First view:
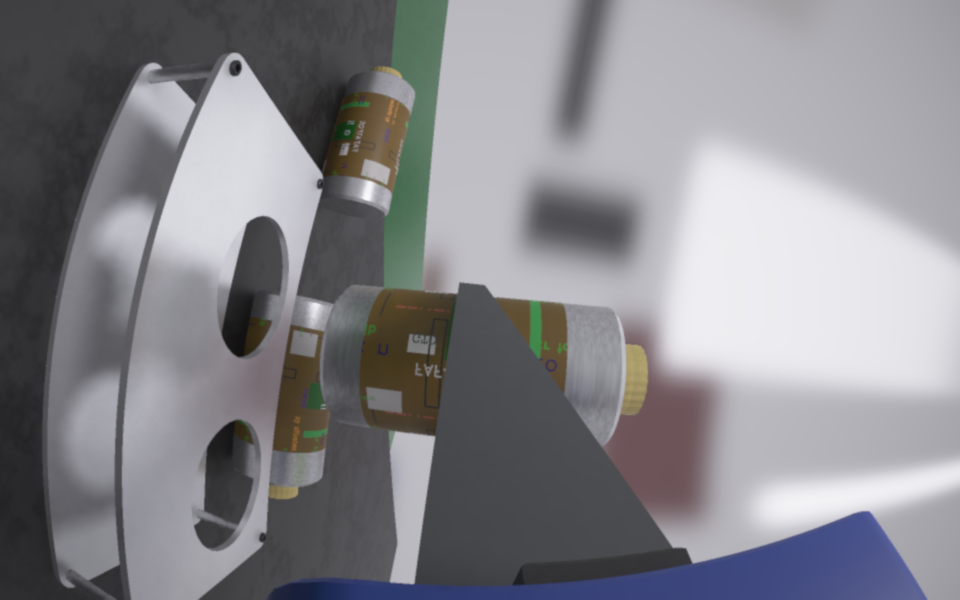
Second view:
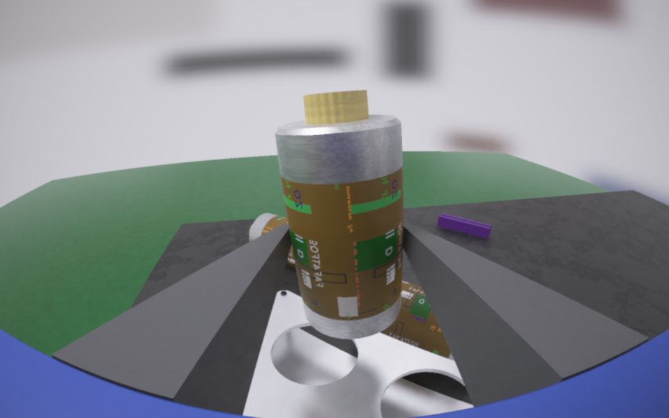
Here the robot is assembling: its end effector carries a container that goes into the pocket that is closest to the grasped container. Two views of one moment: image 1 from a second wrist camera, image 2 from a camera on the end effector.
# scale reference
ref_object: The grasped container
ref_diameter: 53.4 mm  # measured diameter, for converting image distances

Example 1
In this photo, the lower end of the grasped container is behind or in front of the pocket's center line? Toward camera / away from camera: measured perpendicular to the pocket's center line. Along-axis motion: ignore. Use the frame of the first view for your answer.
behind
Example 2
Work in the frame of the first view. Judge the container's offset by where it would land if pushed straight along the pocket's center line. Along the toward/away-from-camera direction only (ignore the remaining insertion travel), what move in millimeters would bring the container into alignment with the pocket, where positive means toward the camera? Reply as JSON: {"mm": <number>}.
{"mm": 13.3}
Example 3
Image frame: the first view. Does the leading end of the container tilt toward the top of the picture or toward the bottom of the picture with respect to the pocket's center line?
down
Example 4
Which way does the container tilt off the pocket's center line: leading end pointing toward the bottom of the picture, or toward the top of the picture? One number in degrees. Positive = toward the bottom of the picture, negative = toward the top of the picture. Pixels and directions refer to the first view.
3
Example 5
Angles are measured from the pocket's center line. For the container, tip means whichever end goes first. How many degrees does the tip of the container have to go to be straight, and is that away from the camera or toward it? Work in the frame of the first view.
4°, toward the camera
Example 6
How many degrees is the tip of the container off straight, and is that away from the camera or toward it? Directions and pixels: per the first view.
4°, away from the camera
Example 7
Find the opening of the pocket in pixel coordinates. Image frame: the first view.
(257, 288)
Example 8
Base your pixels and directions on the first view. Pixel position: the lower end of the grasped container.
(345, 353)
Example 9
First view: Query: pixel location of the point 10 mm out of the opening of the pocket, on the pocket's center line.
(279, 292)
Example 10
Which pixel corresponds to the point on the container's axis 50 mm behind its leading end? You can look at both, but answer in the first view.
(474, 368)
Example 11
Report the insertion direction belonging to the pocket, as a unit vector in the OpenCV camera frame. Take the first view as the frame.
[-0.99, -0.16, -0.01]
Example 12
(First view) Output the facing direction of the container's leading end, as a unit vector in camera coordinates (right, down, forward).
[-0.99, -0.09, 0.05]
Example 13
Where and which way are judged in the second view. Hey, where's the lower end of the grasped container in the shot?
(352, 306)
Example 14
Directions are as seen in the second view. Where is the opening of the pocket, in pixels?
(314, 350)
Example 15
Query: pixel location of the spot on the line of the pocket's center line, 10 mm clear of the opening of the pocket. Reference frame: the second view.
(313, 340)
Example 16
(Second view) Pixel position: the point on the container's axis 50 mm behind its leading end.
(346, 226)
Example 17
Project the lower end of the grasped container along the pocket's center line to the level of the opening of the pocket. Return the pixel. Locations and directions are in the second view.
(350, 349)
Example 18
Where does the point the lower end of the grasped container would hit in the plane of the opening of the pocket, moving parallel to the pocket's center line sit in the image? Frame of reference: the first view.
(264, 336)
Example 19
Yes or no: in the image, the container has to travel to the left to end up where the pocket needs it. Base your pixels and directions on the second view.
Yes
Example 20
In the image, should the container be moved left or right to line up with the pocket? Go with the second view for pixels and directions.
Left
